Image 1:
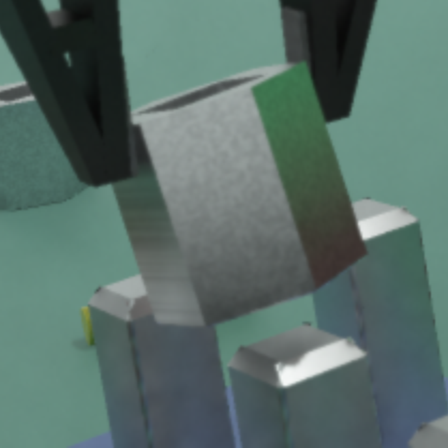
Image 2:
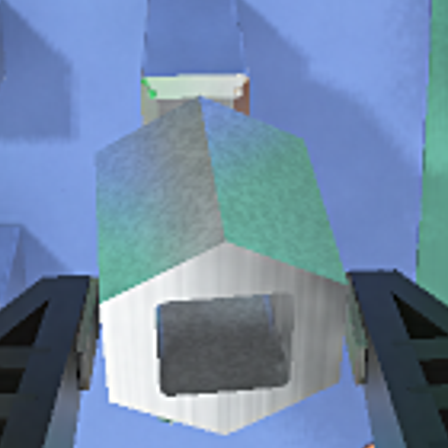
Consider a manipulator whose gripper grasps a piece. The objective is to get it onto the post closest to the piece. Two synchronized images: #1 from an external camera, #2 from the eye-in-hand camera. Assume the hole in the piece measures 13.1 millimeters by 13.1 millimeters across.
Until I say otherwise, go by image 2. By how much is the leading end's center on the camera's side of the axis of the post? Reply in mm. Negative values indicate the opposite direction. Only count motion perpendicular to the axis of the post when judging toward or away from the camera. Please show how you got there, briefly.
Image 2: leading end at (200, 192), post at (196, 132)
Image 1: leading end at (262, 290), post at (294, 342)
Let g be the gap along the axis, d the offset away from image 2's camera, and s the offset to the right in image 2
s ≈ 0.2 mm
In image 2 it looks 6.9 mm out along the axis: 0.41 g + 0.91 d = 6.9
In image 1 it looks 6.7 mm out along the axis: 0.94 g + 0.29 d - 0.16 s = 6.7
Solving: g = 5.6 mm, d = 5.1 mm
Final answer: -5.1
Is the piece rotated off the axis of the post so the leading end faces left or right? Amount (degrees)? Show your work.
Leading end at (200, 192)
20 mm back along its center line: (220, 313)
If it were straight, that would be at (204, 285)
The difference has a component of 14.0 px right
At about 10.2 px/mm, that's 14.0 / 10.2 = 1.4 mm
Its back end leans asin(1.4 / 20) = 4° that way, so its leading end points left
Final answer: 4° left
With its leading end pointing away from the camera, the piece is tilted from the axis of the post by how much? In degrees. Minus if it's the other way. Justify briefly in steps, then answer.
Leading end at (200, 192)
20 mm back along its center line: (220, 313)
If it were straight, that would be at (204, 285)
The difference has a component of 30.7 px farther from the camera
At about 8.49 px/mm, that's 30.7 / 8.49 = 3.6 mm
Its back end leans asin(3.6 / 20) = 10° that way, so its leading end points closer to the camera
Final answer: -10
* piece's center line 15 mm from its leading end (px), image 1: (224, 172)
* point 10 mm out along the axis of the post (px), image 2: (197, 169)
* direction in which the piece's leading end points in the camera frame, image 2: [-0.11, -0.46, 0.88]
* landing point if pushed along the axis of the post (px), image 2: (199, 171)
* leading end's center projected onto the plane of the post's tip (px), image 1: (270, 334)
